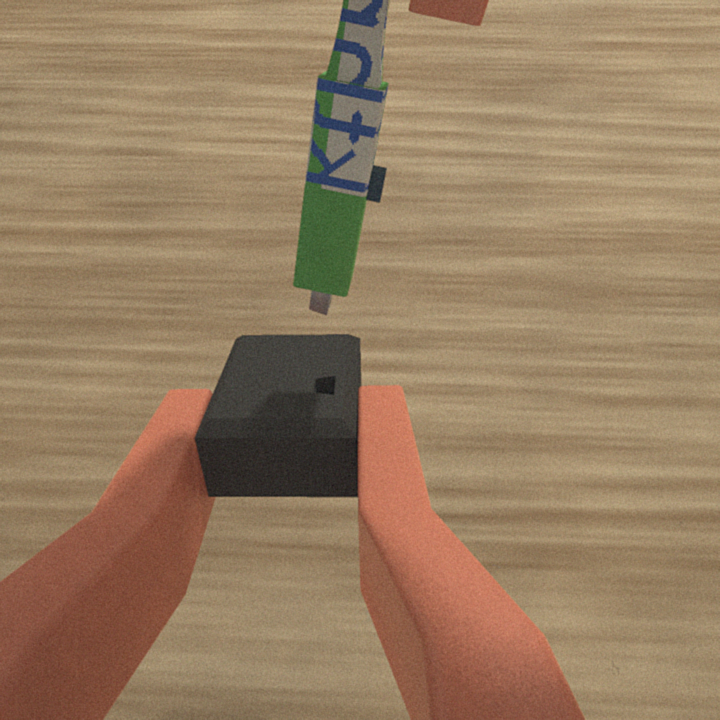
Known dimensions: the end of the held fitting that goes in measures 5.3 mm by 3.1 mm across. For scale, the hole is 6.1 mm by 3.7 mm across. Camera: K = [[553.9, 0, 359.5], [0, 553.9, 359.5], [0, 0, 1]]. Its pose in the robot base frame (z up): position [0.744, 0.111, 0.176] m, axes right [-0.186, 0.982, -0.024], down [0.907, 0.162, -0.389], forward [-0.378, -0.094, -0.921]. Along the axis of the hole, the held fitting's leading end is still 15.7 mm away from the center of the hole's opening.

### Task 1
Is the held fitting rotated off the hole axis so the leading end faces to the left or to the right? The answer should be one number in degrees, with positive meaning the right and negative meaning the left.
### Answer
-11
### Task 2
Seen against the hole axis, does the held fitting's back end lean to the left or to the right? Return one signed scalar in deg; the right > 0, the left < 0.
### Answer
11
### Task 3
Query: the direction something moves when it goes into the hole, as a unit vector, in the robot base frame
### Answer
[0.56, 0.11, -0.82]
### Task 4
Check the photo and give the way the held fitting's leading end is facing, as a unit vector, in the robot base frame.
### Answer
[0.58, -0.09, -0.81]
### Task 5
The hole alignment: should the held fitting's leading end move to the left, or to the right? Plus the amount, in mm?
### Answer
left, 0.1 mm
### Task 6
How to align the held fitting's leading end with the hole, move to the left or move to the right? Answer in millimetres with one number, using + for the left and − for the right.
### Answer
0.1
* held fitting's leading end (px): (320, 306)
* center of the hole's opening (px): (324, 385)
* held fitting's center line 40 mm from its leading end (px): (363, 26)
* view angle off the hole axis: 55°
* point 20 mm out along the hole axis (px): (317, 282)
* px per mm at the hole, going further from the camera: 3.2
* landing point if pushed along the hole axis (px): (325, 385)
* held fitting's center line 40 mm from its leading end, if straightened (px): (300, 20)
